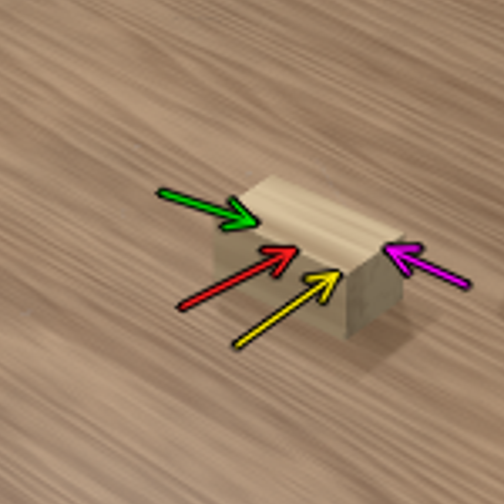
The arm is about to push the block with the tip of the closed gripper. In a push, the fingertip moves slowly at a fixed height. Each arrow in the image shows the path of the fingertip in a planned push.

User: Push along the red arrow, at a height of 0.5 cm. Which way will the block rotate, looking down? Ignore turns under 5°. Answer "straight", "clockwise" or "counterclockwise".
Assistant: clockwise
